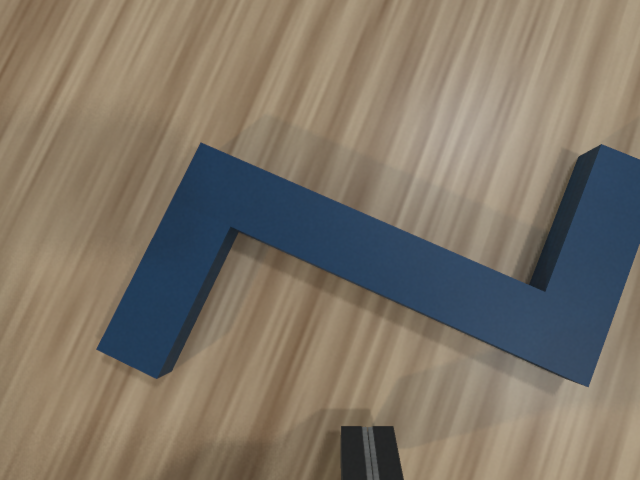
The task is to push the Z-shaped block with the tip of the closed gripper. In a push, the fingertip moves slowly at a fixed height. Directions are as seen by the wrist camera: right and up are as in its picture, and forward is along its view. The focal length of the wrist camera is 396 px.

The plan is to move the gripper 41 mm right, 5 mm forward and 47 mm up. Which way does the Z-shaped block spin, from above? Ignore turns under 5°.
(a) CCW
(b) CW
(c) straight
a

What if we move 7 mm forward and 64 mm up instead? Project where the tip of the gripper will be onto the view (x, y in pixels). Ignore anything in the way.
[363, 216]
